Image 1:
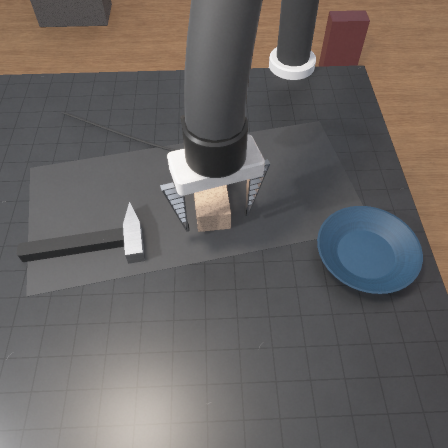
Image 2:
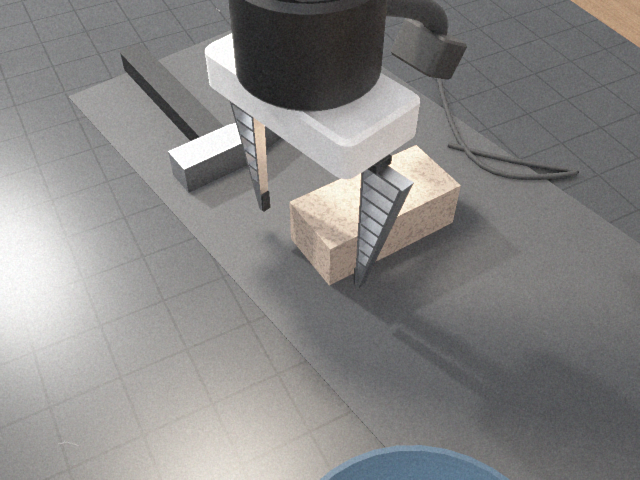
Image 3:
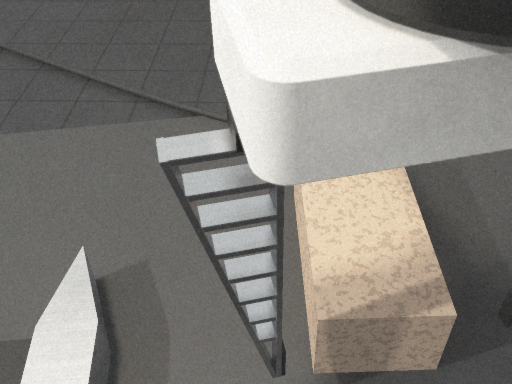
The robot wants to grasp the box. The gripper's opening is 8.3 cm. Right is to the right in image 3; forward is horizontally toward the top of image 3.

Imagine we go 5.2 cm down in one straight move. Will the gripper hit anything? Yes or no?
Yes
